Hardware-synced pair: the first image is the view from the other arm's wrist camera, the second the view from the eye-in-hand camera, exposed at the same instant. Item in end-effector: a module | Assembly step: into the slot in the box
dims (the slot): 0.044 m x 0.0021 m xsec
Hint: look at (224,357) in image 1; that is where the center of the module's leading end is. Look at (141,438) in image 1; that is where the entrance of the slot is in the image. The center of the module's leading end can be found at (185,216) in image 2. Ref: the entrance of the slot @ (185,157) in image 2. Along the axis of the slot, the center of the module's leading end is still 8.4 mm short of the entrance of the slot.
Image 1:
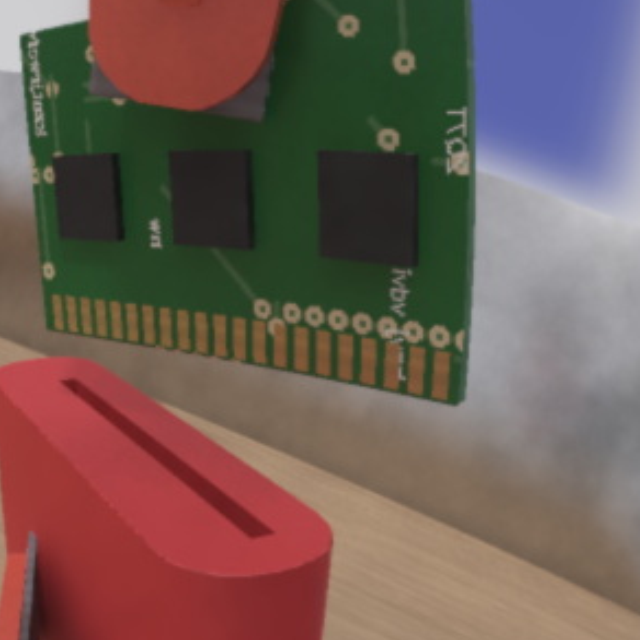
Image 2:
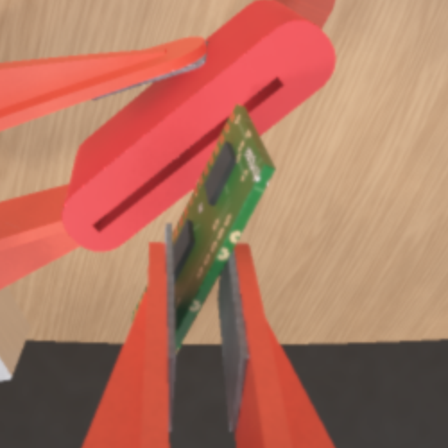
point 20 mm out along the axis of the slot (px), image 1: (136,223)
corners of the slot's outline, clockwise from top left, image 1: (58,380), (75,378), (276,533), (251,539)
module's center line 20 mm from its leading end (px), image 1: (214,126)
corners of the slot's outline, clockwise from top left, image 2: (91,225), (277,76), (284,85), (98,233)
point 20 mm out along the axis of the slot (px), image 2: (194,202)
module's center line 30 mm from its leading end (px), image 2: (194,306)
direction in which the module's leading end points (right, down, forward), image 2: [0.00, -0.36, 0.93]
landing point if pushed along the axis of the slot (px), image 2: (182,197)
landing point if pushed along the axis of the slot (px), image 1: (222,447)
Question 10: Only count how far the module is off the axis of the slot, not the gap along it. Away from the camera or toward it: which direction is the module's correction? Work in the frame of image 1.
Away from the camera.
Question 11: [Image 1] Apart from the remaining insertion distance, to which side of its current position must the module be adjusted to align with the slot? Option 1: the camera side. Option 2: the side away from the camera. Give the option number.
2
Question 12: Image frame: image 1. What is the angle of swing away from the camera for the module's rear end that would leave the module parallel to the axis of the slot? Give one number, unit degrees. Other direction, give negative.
+1
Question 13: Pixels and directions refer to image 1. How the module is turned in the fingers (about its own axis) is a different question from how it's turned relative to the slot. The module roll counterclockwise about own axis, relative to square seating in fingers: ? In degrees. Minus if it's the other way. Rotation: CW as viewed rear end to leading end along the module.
-23
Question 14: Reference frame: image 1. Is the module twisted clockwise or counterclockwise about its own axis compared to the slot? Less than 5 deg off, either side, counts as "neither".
counterclockwise
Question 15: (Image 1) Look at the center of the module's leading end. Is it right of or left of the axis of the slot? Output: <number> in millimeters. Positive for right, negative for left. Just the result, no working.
+7
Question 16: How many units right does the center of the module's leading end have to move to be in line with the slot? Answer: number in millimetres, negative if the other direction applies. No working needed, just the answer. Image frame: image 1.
-7
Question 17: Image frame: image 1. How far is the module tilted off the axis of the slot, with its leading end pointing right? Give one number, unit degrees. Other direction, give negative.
+2
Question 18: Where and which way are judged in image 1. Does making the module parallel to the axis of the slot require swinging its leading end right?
no
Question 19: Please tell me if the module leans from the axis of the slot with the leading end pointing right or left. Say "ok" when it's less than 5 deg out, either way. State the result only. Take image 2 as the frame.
ok
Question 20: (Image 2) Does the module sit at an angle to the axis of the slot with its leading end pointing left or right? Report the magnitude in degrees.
right, 1 deg
